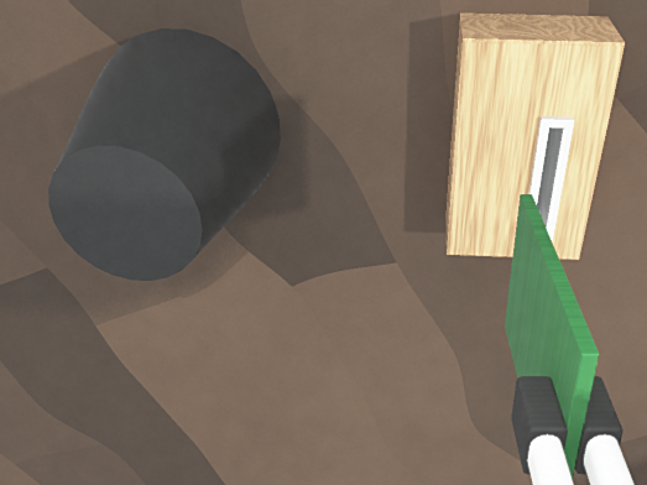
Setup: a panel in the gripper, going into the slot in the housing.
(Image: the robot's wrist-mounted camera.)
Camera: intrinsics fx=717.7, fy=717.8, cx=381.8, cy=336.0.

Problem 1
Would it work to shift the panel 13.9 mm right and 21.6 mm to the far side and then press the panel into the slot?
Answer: No. Swing the panel's back end 4.5° left and 2.7° to the far side, pivoting on its tip. Then make that move, and slide it straight in.
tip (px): (517, 263)
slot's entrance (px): (547, 183)
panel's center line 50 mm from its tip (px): (553, 378)
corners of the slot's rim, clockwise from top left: (549, 128), (563, 128), (545, 233), (532, 232)
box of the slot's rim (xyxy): [532, 128, 563, 233]
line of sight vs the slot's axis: 28.0°
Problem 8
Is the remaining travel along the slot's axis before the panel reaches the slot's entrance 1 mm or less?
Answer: no
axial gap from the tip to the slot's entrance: 80.8 mm
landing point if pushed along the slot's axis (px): (497, 139)
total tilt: 5.2°
